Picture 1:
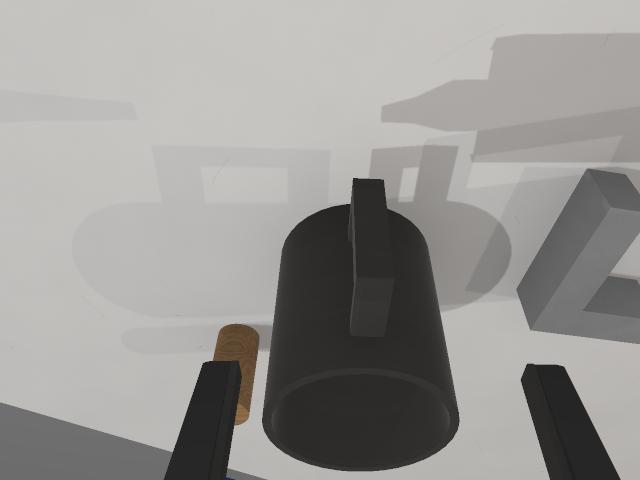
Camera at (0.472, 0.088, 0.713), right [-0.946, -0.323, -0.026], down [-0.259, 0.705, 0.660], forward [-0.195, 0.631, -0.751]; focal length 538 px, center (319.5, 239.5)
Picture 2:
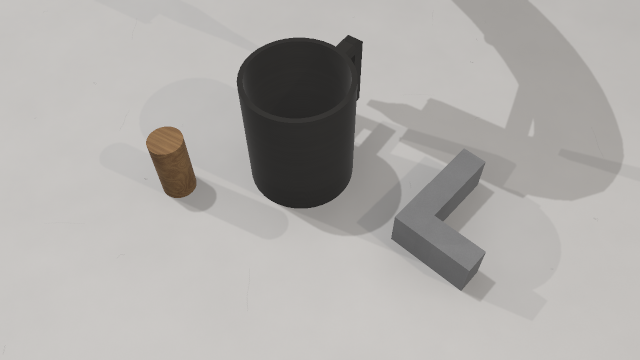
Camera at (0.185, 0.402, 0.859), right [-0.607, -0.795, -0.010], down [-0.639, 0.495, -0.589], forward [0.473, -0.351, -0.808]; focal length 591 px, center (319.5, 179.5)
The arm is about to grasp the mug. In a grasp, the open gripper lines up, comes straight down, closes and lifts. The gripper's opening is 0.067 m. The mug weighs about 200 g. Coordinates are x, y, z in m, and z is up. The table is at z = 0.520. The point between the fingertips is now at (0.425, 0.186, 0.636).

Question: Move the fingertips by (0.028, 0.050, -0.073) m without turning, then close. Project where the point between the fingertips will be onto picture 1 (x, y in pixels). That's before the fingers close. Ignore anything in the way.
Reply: (252, 267)

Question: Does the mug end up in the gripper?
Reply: No
